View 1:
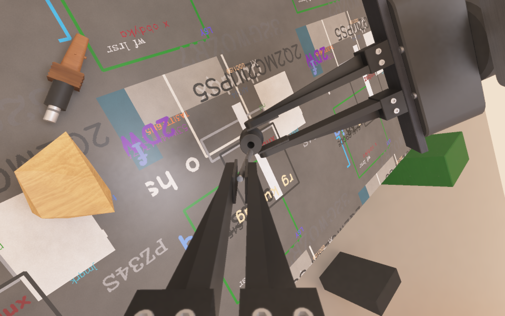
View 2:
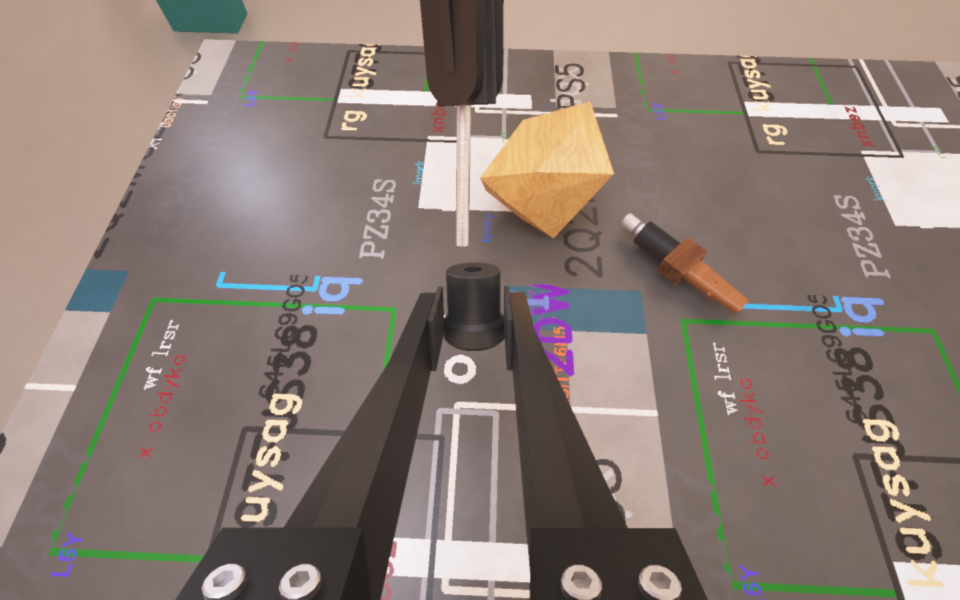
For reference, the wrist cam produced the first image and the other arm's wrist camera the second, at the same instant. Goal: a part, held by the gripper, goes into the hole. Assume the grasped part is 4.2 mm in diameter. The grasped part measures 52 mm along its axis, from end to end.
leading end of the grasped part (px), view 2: (462,246)
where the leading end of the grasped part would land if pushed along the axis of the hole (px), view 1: (250,149)
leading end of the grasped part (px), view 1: (250,152)
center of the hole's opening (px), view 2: (473,269)
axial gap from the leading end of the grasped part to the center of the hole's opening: 7 mm
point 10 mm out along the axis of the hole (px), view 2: (472,237)
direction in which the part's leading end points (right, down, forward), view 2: [-0.02, 0.96, 0.27]
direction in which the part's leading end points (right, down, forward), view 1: [0.11, -0.31, 0.94]

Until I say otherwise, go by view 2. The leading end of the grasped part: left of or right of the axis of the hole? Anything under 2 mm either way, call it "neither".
left

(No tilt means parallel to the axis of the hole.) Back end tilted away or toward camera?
away

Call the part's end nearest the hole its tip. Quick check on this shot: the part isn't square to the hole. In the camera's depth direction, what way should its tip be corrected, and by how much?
Away from the camera, 4°

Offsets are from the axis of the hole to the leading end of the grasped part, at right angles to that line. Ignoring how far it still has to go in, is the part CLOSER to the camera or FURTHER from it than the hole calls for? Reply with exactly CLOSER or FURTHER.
FURTHER

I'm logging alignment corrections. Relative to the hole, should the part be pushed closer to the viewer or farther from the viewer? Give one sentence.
It should be pushed closer to the viewer.
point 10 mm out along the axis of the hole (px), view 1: (250,148)
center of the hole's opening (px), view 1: (250,145)
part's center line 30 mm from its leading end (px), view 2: (463,144)

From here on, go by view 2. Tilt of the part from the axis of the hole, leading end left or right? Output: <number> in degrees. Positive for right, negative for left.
-2

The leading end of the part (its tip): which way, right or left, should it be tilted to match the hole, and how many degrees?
Right, 2°
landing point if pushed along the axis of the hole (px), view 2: (463,268)
